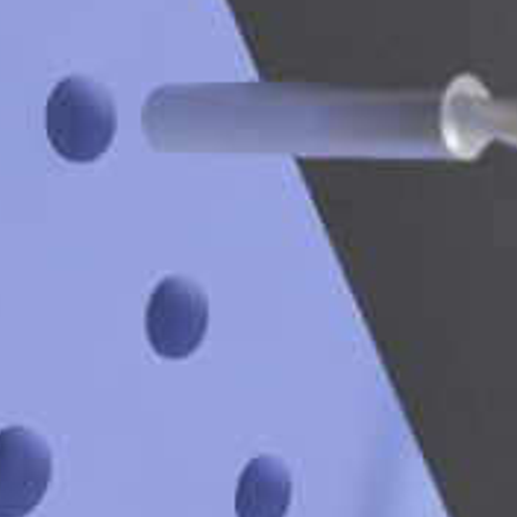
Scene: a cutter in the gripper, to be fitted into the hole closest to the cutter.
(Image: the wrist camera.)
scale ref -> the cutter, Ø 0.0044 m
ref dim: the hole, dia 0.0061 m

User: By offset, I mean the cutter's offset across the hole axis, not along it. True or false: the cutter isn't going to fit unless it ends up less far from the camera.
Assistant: True

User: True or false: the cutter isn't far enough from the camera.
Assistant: False

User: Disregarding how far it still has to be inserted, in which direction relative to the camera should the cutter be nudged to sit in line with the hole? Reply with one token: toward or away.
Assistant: toward
